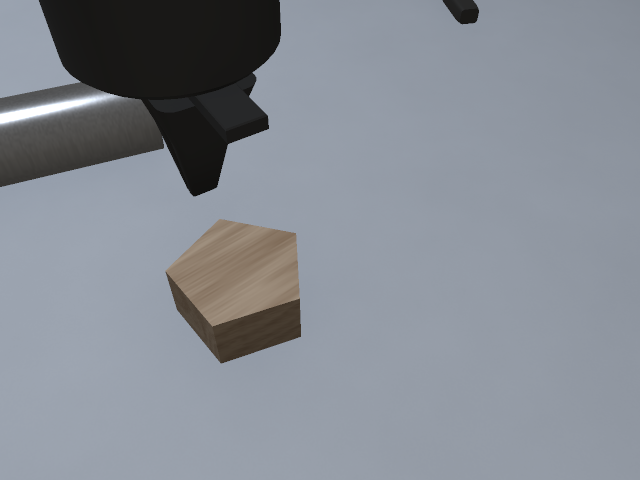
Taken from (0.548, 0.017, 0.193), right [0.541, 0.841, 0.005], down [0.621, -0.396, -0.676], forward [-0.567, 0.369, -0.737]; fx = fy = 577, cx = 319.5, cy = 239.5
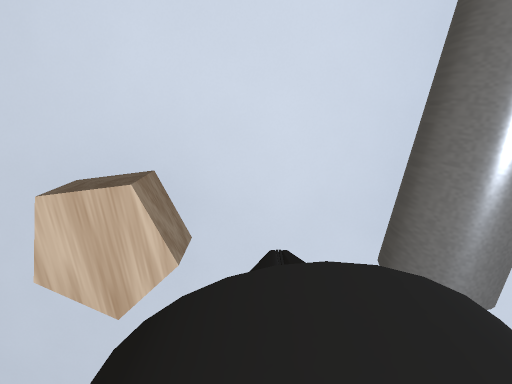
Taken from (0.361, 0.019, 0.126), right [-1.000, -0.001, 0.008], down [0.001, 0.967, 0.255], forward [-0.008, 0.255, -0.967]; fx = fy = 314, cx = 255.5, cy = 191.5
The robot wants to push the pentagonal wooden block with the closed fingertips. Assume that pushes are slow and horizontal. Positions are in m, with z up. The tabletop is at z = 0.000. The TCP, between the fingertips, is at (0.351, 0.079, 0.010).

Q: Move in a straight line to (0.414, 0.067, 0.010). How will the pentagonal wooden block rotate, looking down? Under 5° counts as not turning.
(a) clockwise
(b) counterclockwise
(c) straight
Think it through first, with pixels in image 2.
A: The push goes from (278, 263) to (119, 235).
In image 2, it goes mostly left.
The center of mass is at (115, 238).
The push's line passes through the center of mass.
Pushing left, through the center of mass, slides it with almost no turn.
Answer: c
